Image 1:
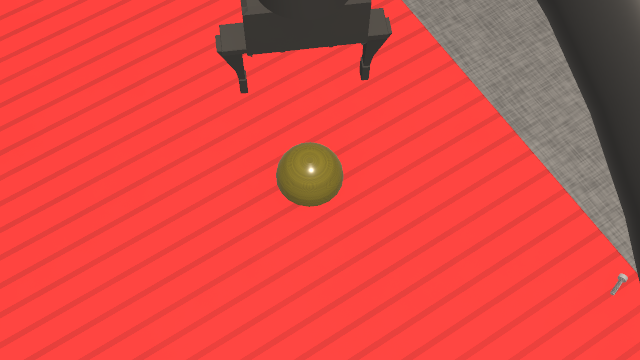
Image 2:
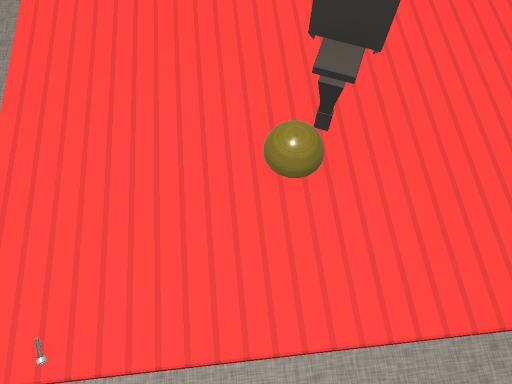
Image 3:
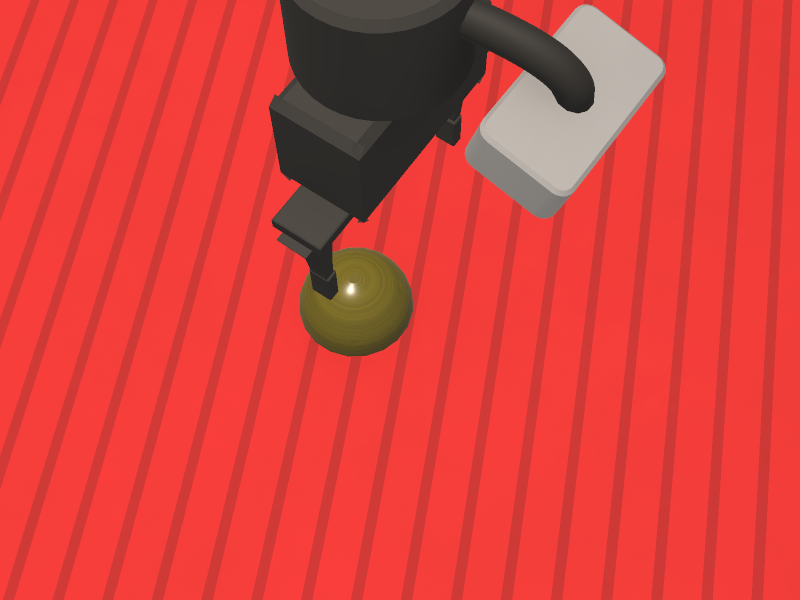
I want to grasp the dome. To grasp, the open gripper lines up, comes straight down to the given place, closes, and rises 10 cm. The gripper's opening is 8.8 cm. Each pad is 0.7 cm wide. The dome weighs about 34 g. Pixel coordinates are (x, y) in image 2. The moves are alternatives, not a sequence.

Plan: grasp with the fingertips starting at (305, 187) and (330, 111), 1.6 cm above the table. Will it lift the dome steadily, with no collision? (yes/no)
no

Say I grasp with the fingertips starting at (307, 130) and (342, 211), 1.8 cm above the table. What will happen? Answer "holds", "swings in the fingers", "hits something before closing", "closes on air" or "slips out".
hits something before closing
